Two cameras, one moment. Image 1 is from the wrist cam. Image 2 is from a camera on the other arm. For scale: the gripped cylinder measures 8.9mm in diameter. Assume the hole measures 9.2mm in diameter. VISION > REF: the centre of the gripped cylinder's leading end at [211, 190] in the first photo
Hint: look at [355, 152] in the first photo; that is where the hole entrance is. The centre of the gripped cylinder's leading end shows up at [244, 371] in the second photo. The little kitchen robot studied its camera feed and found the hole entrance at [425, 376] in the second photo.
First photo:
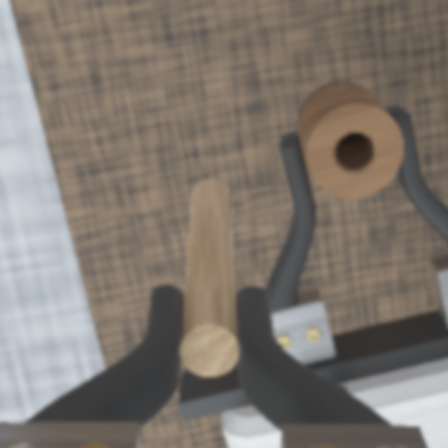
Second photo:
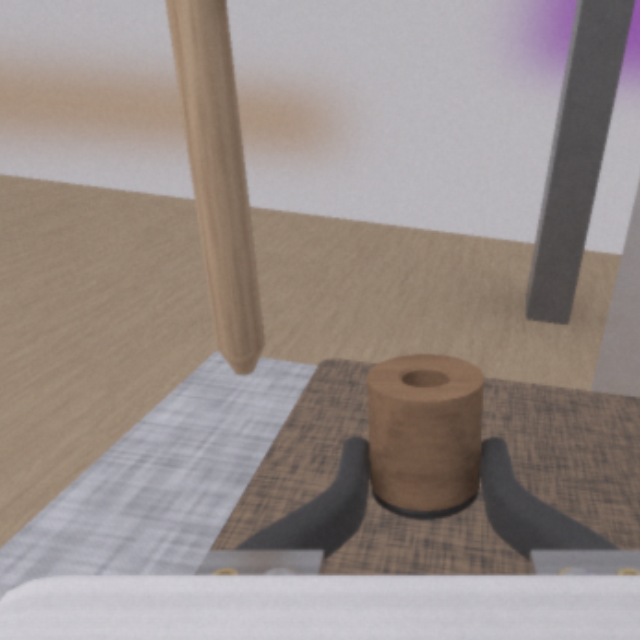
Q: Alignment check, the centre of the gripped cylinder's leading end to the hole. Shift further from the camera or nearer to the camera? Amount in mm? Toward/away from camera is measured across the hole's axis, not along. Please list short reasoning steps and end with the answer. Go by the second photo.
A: The second photo: leading end at [244, 371], hole at [425, 376]
The first photo: leading end at [211, 190], hole at [355, 152]
Let g be the gap along the axis, d the offset away from the second photo's camera, and s the offset to the right in the second photo
s ≈ -34.1 mm
In the second photo it looks 0.8 mm out along the axis: 0.92 g + 0.4 d + 0.05 s = 0.8
In the first photo it looks -8.9 mm out along the axis: 0.31 g - 0.94 d + 0.14 s = -8.9
Solving: g = 0.7 mm, d = 4.6 mm
=> 4.6 mm nearer
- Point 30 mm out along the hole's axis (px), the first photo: [377, 193]
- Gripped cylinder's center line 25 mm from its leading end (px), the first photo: [210, 227]
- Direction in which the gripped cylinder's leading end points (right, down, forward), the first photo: [-0.02, -0.42, 0.91]
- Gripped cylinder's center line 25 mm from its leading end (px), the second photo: [227, 237]
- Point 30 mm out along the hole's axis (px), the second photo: [426, 213]
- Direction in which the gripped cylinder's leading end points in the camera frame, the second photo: [0.00, 0.88, 0.48]
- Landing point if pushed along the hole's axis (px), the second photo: [245, 375]
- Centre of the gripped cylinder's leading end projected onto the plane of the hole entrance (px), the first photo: [211, 188]
